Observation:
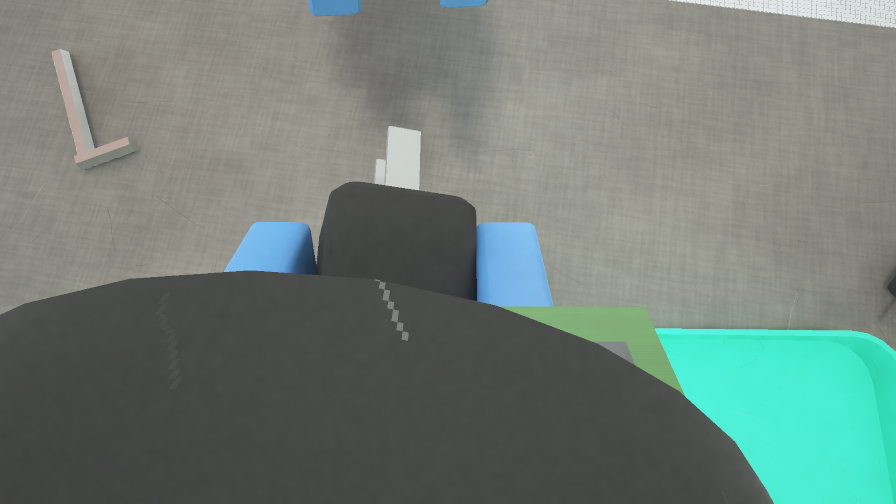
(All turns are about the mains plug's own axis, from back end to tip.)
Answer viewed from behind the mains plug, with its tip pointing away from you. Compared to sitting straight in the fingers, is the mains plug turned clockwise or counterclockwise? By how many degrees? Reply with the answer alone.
clockwise, 18°

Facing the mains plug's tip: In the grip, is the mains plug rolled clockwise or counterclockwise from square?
counterclockwise

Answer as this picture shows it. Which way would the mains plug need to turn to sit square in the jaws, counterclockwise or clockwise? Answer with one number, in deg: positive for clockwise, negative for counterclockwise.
-18

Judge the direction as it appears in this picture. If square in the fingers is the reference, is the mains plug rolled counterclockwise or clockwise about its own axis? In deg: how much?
clockwise, 18°
